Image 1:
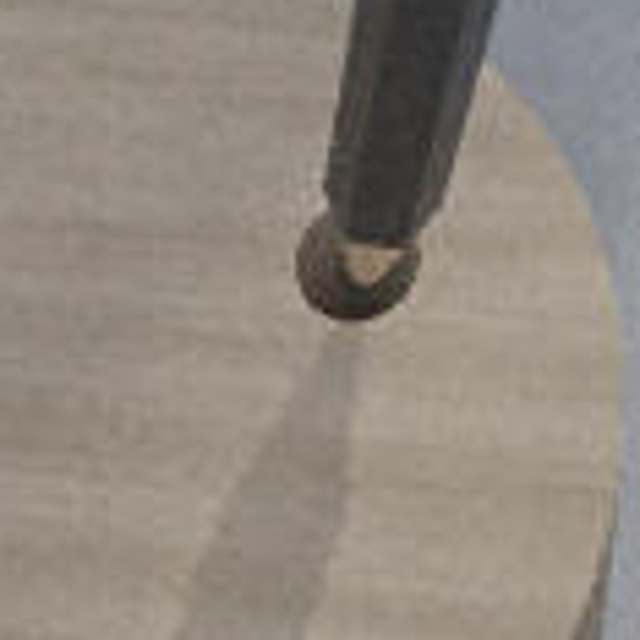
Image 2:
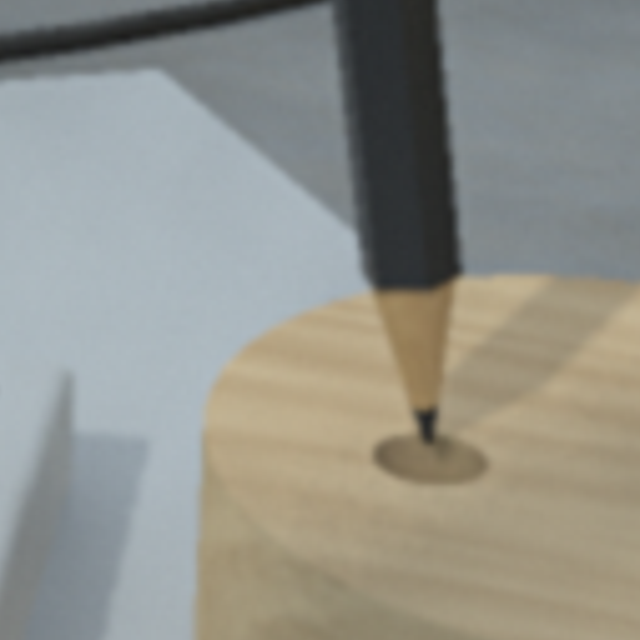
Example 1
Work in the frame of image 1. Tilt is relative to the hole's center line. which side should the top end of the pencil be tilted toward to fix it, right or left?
left
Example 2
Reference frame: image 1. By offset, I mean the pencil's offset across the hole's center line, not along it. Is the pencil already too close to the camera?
Yes
